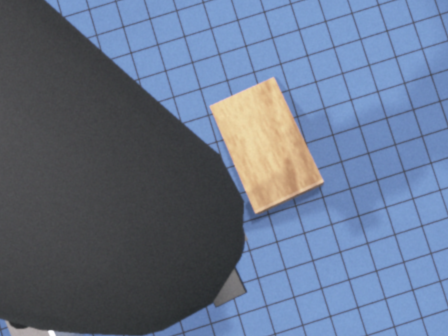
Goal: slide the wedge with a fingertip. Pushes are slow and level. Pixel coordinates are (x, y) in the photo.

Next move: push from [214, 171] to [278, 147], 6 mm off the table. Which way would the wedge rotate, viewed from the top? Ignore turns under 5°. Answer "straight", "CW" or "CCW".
CW
